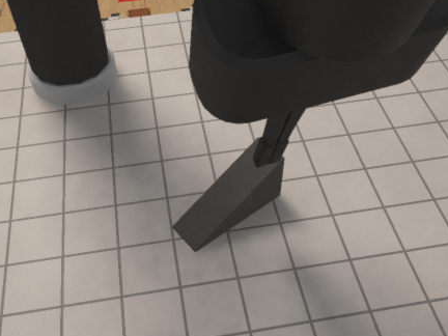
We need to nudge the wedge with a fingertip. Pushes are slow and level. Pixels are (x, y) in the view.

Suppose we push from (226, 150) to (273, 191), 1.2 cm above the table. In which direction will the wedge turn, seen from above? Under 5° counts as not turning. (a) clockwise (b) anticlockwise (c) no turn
a
